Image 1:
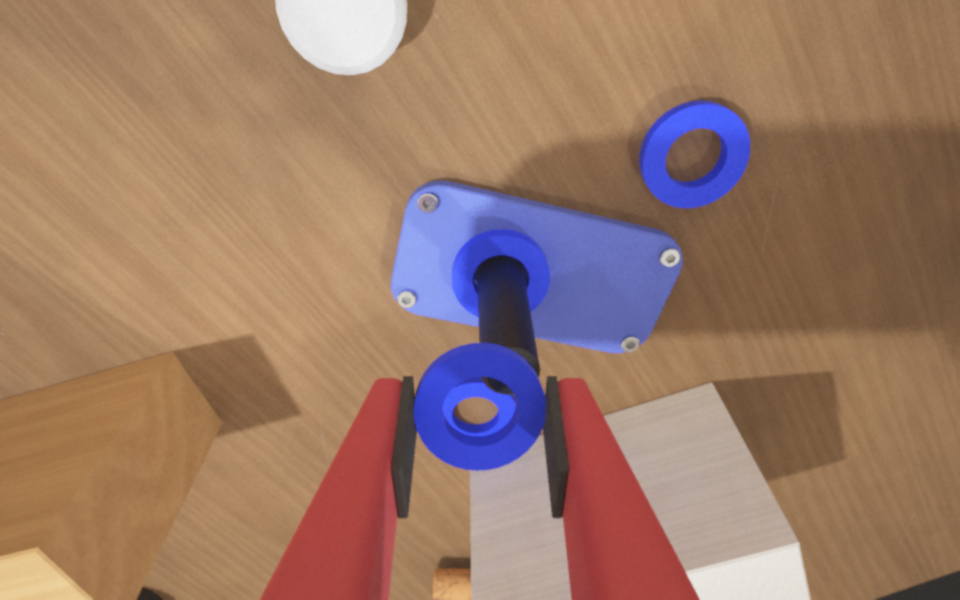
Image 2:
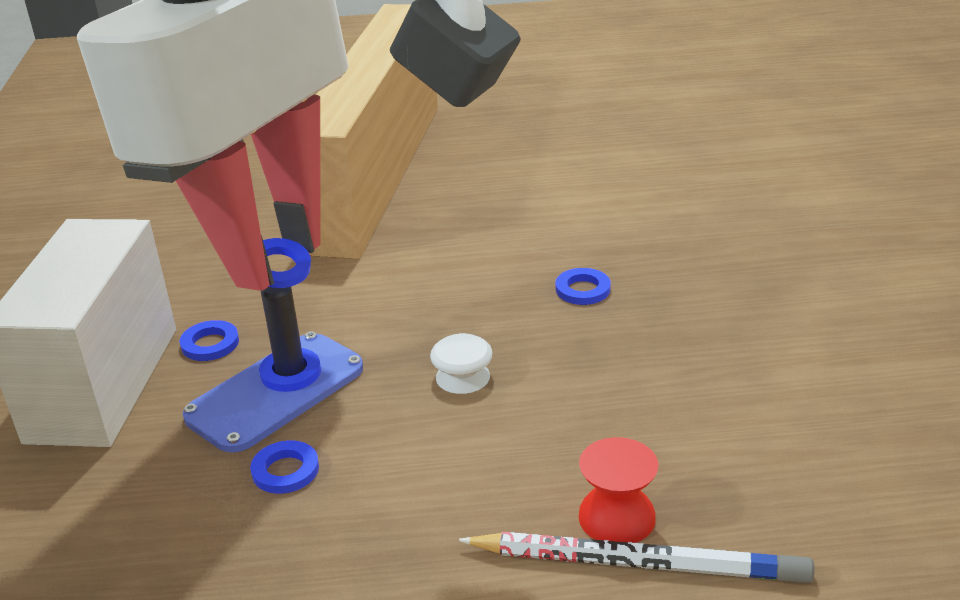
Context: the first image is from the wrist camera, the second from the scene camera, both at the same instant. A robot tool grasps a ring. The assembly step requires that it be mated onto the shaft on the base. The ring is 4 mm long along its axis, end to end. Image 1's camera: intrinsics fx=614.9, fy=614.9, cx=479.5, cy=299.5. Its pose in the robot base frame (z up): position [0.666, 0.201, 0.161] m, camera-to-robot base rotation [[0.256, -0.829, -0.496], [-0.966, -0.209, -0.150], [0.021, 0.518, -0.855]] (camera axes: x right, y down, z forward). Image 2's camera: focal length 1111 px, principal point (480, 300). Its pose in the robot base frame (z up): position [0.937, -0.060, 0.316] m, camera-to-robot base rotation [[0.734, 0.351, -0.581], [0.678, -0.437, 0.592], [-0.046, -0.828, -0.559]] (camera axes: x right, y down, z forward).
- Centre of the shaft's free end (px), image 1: (510, 375)
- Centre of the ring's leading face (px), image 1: (479, 402)
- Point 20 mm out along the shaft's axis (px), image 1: (517, 439)
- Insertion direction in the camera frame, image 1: [-0.02, -0.52, 0.86]
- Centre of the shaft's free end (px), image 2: (275, 287)
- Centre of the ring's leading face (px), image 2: (278, 266)
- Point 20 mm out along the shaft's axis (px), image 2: (268, 248)
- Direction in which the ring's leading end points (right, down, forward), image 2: [-0.16, 0.72, 0.68]
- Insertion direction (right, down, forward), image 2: [0.05, 0.83, 0.56]
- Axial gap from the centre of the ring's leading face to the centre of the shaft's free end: 5.8 mm
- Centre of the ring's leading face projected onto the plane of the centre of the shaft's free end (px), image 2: (280, 277)
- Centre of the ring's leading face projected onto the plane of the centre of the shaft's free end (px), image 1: (478, 385)

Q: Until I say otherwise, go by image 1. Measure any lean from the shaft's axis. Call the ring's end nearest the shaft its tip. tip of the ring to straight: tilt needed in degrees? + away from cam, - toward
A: -15°

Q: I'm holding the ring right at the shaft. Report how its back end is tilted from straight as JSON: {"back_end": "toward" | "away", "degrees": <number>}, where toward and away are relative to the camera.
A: {"back_end": "toward", "degrees": 15}

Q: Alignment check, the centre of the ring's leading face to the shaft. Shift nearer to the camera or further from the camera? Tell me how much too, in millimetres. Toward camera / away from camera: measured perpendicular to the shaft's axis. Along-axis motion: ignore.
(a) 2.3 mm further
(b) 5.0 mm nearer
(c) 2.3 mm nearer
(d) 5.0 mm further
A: c

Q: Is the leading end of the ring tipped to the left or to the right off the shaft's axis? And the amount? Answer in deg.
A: Left, 4°

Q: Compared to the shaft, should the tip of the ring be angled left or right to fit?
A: Right.

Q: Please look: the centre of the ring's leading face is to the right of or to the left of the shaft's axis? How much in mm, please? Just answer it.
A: Left, 7.3 mm

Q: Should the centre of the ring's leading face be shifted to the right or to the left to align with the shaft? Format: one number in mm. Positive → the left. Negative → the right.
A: -7.3

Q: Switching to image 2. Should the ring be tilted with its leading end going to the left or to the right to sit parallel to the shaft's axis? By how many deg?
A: Right, 9°

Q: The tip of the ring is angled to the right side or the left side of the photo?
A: It is angled to the left side.
